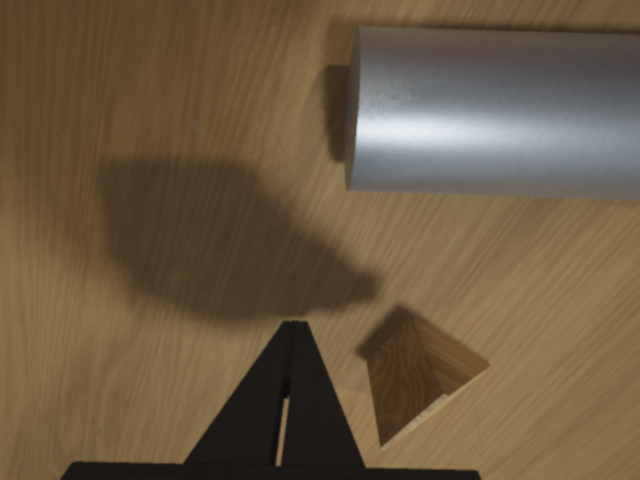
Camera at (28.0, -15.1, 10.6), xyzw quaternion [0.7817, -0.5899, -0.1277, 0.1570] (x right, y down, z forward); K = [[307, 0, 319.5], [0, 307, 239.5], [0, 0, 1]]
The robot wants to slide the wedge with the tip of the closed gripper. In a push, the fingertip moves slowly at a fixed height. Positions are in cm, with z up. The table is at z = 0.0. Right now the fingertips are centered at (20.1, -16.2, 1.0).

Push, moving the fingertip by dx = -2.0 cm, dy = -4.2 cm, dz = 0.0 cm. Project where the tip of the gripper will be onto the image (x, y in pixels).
(380, 387)

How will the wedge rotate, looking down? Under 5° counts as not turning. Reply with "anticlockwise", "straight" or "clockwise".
anticlockwise

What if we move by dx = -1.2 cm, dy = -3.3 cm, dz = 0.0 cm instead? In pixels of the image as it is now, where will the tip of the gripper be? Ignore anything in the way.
(366, 368)
